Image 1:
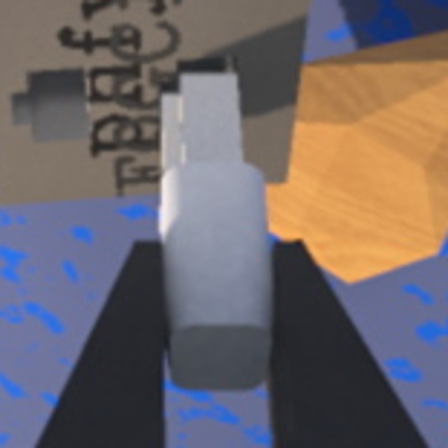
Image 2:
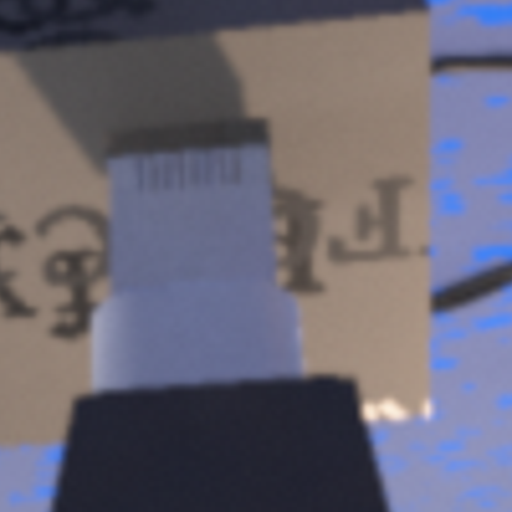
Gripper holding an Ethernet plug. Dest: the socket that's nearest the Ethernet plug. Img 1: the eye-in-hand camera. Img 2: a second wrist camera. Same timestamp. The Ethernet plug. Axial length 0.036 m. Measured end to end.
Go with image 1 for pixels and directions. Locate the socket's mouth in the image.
(205, 95)

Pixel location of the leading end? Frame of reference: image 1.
(206, 107)

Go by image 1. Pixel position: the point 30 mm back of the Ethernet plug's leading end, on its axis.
(216, 308)

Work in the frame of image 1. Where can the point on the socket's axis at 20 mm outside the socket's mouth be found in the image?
(227, 220)

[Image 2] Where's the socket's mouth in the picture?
(189, 162)

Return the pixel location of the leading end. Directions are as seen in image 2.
(190, 181)

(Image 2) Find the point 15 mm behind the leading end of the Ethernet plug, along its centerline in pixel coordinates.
(197, 334)

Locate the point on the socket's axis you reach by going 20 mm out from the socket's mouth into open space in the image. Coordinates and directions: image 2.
(198, 350)

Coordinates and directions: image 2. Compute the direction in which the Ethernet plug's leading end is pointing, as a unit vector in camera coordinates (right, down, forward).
[0.02, -0.77, 0.64]

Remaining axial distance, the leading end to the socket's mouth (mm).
2.1 mm

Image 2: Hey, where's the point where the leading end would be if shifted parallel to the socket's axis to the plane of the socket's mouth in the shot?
(190, 163)

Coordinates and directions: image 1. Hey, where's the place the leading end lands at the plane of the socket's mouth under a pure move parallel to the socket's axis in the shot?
(204, 95)

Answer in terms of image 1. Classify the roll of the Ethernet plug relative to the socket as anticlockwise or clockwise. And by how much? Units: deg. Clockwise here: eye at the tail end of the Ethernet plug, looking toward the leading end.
0°

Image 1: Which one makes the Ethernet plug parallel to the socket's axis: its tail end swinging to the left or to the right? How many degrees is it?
right, 5°

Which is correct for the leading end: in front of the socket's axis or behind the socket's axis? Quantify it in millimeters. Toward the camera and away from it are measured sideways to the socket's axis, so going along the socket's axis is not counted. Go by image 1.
0.0 mm

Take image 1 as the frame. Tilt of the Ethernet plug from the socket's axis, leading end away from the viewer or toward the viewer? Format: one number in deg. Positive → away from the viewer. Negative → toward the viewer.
1

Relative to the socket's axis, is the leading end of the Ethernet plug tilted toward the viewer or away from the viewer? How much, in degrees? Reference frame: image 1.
away, 1°

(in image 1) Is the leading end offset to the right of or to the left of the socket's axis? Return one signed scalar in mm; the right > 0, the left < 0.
-0.1
